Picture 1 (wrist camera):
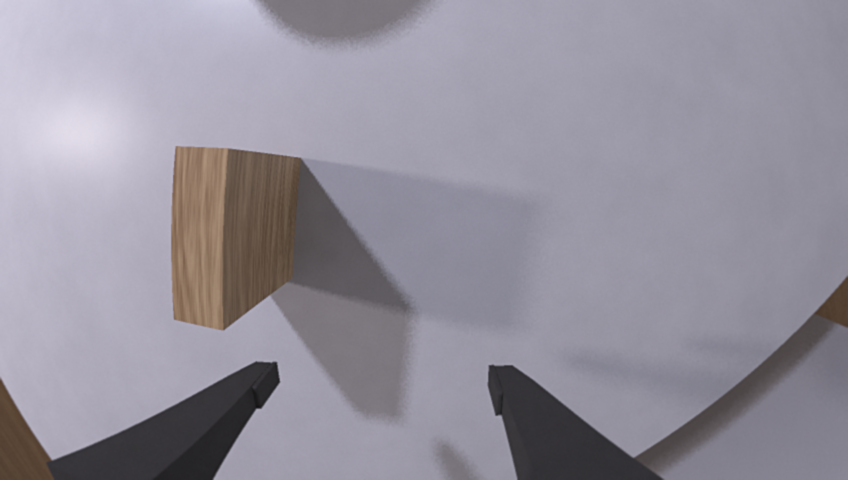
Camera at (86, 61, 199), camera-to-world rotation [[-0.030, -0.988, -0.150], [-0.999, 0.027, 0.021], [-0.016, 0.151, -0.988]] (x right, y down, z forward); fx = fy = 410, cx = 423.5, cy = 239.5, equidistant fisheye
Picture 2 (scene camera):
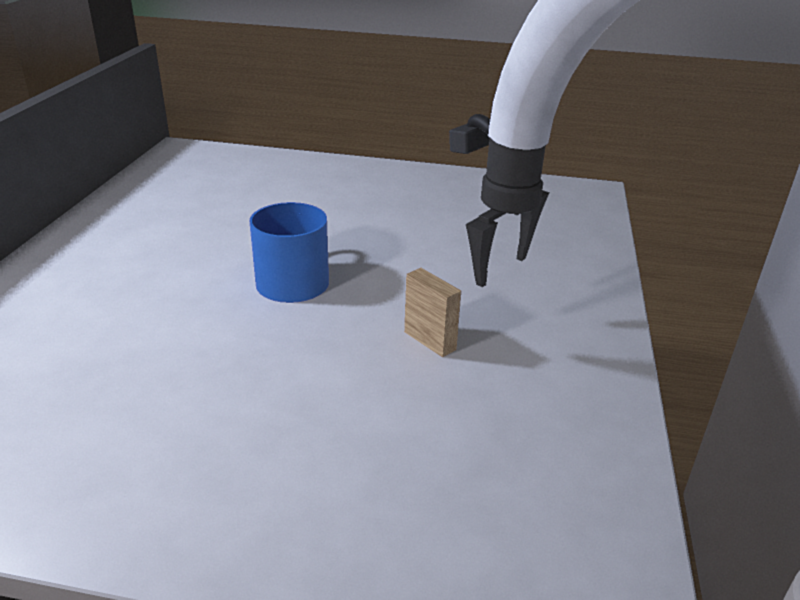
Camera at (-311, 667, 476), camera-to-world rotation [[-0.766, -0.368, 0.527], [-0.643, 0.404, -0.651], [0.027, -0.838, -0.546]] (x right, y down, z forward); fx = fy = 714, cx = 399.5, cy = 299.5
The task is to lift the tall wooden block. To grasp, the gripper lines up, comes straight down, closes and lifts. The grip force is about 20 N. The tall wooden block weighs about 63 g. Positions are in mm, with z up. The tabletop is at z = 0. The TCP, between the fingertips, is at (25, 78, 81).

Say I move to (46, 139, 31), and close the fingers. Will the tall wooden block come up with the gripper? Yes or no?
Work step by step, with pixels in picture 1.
Open fingertips: (194, 275) and (330, 277)
Their height above the table: 31 mm
Way in: clear.
The fingers overlap it by 46 mm from their tips.
Width at the pads: 21 mm
Once gripped, the pads press on it head-on.
Weight: about 63 g
Center of mass: (243, 225), 24 mm horizontally from the middle of where it's gripped
The pads can hold that.
Answer: Yes

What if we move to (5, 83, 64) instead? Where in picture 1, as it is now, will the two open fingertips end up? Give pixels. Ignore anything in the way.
(290, 396) and (468, 401)

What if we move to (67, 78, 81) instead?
(263, 246) and (489, 243)

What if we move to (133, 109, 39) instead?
(231, 80) and (390, 64)

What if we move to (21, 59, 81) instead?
(336, 383) and (546, 380)
